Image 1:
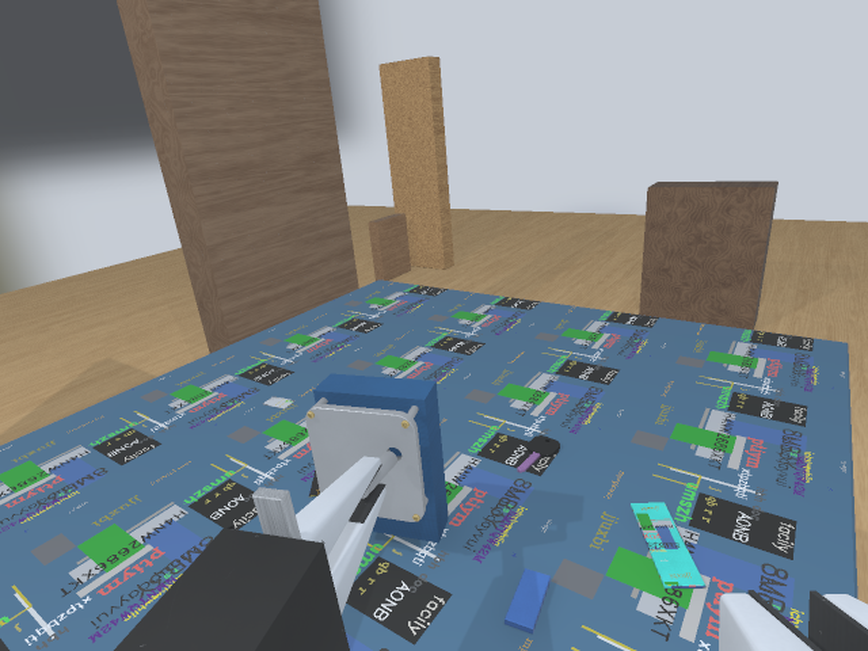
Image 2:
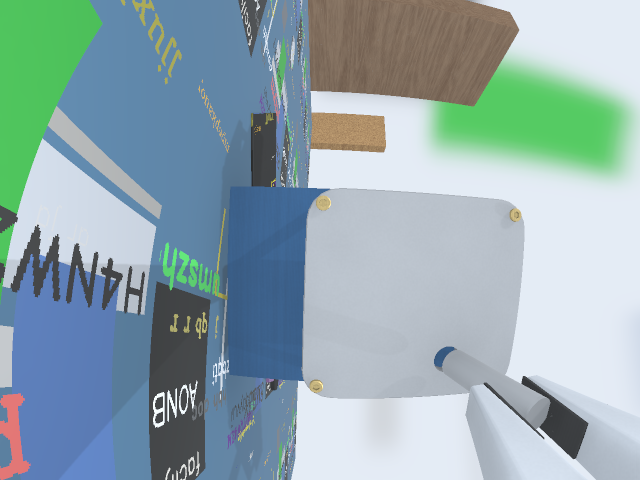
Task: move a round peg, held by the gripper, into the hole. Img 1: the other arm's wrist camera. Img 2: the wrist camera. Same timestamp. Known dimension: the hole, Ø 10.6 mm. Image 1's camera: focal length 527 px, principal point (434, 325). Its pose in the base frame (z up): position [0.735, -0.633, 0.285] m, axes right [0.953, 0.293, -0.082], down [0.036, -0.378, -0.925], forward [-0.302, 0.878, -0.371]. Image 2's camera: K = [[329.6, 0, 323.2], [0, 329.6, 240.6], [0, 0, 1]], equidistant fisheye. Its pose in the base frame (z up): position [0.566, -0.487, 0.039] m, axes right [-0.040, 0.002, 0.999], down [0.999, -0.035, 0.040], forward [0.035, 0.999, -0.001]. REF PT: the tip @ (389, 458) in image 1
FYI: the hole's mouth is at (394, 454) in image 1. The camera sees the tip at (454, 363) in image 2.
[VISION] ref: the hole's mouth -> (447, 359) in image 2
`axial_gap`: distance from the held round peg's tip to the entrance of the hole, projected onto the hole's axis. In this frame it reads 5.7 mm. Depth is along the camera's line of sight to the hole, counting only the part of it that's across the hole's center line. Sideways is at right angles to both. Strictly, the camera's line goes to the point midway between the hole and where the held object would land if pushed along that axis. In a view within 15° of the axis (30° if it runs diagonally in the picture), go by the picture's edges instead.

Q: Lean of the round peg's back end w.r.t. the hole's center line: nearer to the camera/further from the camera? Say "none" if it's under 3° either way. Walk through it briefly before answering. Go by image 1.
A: If it were straight, the round peg would be seen about 43° from end-on
It's seen about 33° from end-on
Its back end leans 43 - 33 = 10° nearer to the camera, so its tip points further from the camera
So: nearer
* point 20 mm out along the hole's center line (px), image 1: (382, 473)
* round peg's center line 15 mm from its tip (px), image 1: (380, 468)
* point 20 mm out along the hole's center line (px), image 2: (467, 381)
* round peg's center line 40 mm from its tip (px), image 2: (531, 411)
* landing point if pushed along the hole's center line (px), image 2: (448, 357)
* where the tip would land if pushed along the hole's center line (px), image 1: (392, 453)
